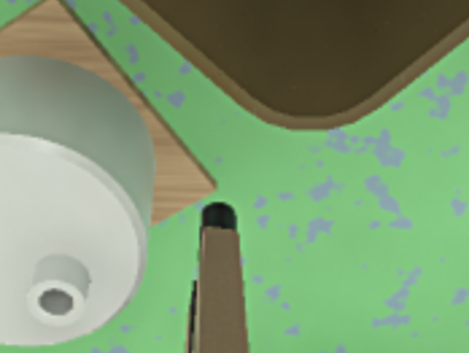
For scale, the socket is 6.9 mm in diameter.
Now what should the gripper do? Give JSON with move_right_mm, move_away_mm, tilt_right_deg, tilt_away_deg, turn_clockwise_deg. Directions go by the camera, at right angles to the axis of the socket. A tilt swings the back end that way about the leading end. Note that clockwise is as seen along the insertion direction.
{"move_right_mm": -28.4, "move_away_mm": 30.5, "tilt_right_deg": 0, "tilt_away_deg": 0, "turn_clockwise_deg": 0}
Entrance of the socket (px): [55, 303]
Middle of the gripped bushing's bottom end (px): [218, 216]
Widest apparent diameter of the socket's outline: 35 px
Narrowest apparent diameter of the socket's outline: 26 px
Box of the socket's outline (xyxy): [38, 289, 73, 316]
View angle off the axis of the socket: 41 degrees
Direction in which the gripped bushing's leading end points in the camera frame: [0.06, -0.59, 0.81]
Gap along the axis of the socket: 7 mm
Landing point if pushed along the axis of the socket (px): [219, 194]
